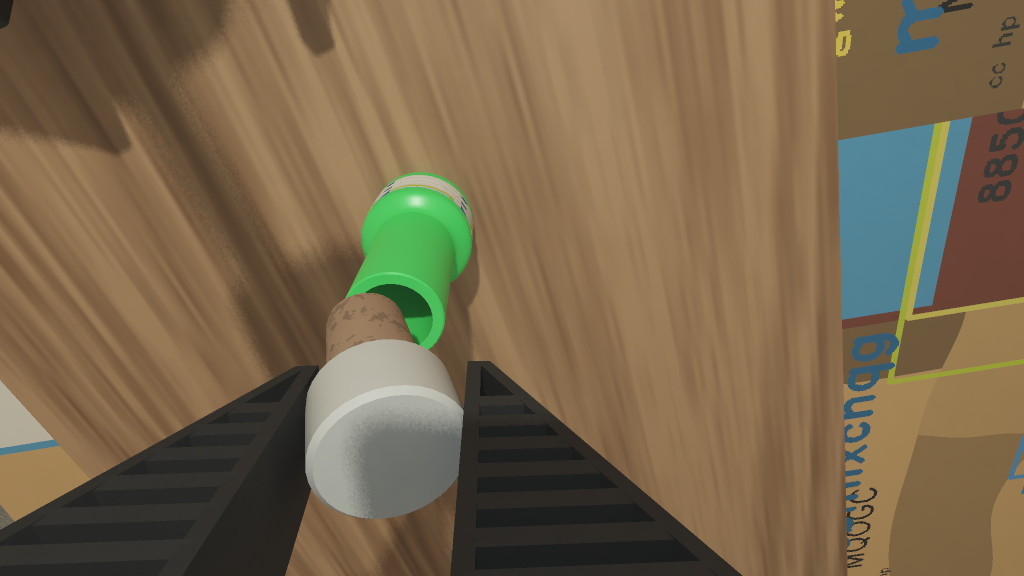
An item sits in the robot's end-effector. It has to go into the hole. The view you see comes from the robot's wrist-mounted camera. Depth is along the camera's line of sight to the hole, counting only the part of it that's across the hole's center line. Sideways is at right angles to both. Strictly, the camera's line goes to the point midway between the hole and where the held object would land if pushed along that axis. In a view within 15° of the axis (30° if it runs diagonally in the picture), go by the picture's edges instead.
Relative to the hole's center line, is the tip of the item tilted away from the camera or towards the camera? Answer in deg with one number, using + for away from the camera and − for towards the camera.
8.1

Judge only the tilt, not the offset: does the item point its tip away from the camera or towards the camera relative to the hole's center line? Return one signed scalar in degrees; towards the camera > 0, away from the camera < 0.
-8.1

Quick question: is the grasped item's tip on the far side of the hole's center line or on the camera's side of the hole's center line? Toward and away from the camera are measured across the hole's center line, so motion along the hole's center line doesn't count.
Camera's side

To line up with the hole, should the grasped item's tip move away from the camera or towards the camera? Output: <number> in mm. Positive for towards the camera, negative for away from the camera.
-2.6

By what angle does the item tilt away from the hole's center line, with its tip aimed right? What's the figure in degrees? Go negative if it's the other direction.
-14.9

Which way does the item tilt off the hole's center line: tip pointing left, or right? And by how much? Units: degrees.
14.9° left
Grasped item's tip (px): [366, 327]
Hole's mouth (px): [393, 318]
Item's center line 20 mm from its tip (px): [376, 376]
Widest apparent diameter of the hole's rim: 79 px
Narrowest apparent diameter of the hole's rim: 66 px
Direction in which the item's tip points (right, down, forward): [-0.33, -0.40, 0.86]
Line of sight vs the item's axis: 28.1°
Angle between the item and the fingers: 16.9°
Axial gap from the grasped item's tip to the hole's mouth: 11.4 mm
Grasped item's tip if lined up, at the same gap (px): [386, 343]
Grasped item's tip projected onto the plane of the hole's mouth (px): [375, 303]
